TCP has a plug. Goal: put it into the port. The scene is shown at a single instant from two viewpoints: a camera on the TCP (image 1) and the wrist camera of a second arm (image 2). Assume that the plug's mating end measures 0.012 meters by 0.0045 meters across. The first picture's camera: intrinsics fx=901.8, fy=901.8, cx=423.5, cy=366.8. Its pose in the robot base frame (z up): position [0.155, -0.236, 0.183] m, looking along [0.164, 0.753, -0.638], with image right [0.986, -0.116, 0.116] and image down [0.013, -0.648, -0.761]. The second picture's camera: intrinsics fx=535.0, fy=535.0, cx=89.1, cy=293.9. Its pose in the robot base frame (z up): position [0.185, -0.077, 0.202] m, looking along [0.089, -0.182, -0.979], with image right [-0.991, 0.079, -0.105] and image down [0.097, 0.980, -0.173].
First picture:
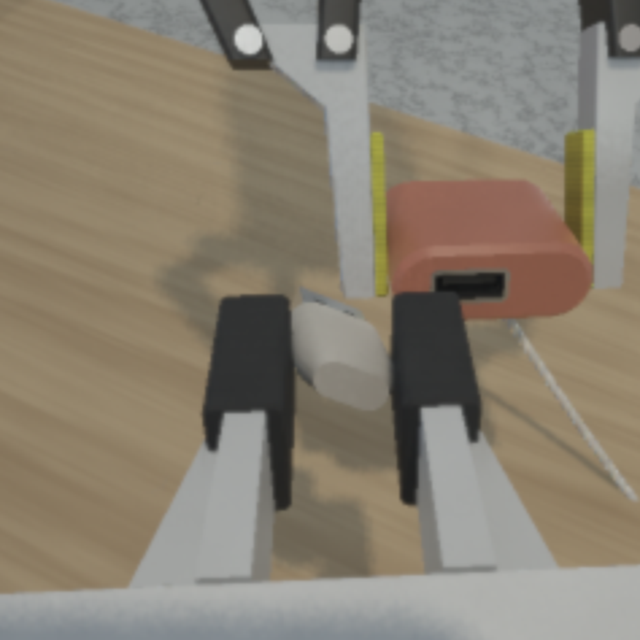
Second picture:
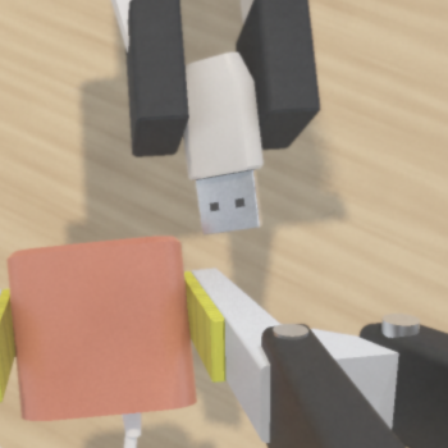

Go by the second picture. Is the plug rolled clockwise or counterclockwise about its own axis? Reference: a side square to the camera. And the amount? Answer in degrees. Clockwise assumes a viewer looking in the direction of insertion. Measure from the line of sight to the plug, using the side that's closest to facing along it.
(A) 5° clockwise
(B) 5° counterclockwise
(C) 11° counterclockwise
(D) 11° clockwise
D
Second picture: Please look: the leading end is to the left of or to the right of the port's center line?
right
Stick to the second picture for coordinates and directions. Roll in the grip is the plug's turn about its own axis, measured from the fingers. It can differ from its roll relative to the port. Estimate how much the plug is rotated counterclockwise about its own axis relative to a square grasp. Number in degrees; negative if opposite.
-25
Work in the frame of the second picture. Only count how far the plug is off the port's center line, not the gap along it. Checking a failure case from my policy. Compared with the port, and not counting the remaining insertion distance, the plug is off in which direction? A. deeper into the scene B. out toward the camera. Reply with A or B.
A
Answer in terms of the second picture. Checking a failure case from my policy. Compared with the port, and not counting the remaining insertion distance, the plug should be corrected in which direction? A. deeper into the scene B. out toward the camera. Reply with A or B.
B
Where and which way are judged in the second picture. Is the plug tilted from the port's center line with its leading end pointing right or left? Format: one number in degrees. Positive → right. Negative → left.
2
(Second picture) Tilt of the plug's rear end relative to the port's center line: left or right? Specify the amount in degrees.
2° left
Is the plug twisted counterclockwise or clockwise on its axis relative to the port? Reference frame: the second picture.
clockwise
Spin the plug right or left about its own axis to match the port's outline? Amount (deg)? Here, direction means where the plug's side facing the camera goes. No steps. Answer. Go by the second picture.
26° right
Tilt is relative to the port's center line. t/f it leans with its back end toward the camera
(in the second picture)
true
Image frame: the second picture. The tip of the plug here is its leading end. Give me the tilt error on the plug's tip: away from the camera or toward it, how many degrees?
Away from the camera, 10°
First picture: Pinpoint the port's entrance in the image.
(469, 286)
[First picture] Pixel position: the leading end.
(326, 309)
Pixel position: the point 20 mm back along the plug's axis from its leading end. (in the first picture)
(339, 349)
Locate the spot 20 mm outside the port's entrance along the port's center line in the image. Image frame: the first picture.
(492, 342)
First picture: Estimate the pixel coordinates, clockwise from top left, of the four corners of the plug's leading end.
(299, 285), (362, 310), (352, 333), (289, 308)
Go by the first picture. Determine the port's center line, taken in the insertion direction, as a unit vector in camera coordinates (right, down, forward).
[-0.13, -0.52, 0.85]
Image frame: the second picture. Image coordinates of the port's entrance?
(115, 243)
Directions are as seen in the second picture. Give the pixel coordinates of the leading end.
(232, 230)
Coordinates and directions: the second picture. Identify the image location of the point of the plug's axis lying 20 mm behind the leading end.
(220, 135)
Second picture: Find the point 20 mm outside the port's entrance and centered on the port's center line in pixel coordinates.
(105, 148)
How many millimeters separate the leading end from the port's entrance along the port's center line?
0.6 mm
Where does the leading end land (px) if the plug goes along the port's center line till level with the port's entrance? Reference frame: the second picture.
(232, 233)
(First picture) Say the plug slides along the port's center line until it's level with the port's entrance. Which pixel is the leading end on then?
(325, 308)
